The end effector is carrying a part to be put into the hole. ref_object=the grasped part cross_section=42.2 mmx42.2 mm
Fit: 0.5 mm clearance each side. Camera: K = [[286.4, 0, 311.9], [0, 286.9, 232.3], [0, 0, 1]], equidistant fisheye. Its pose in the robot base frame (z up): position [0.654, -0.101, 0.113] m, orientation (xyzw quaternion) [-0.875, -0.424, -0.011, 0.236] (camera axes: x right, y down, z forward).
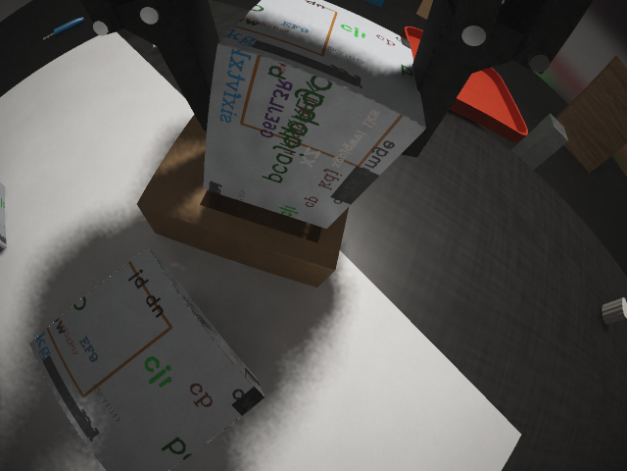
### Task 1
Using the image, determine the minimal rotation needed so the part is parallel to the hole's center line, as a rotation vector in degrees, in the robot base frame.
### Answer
[5, -6, 0]
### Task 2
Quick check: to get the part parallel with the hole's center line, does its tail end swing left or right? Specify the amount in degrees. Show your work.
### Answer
Lower end at (280, 159)
50 mm back along its center line: (337, 41)
If it were straight, that would be at (310, 32)
The difference has a component of 28.2 px right
At about 4.28 px/mm, that's 28.2 / 4.28 = 6.6 mm
Its tail end leans asin(6.6 / 50) = 8° that way, so its lower end points left
Answer: Left, 8°
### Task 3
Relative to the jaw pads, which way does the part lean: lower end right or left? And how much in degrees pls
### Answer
Left, 19°
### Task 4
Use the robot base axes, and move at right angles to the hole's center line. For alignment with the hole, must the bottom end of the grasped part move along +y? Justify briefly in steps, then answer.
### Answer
Move right ≈ -0.3 mm, along [0.73, 0.69, 0.00]
Move to the far side ≈ -1.6 mm, along [-0.69, 0.73, 0.00]
y: -0.3 × 0.69 + -1.6 × 0.73 = -1.4 mm
Answer: No
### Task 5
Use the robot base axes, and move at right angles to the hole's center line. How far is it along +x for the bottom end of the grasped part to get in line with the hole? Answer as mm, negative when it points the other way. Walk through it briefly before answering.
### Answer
Move right ≈ -0.3 mm, along [0.73, 0.69, 0.00]
Move to the far side ≈ -1.6 mm, along [-0.69, 0.73, 0.00]
x: -0.3 × 0.73 + -1.6 × -0.69 = 0.9 mm
Answer: 0.9
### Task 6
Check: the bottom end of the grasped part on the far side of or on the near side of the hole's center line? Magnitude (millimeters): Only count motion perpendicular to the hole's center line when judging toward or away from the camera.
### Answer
Far side, 1.6 mm
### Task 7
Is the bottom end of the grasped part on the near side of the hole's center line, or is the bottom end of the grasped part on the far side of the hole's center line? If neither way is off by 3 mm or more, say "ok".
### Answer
ok
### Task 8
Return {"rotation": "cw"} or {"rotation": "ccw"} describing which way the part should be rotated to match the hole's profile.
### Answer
{"rotation": "cw"}
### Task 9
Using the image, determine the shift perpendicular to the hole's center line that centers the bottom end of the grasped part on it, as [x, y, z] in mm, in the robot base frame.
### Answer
[0.9, -1.4, 0.0]
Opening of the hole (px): (276, 174)
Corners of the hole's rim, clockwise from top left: (244, 122), (340, 152), (317, 243), (199, 204)
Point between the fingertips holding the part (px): (310, 122)
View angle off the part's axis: 39°
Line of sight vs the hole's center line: 36°
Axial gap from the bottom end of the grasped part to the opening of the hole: 7.3 mm
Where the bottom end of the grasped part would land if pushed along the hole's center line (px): (277, 171)
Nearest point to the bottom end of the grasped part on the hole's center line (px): (278, 163)
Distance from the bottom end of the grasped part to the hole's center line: 1.6 mm
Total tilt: 8°
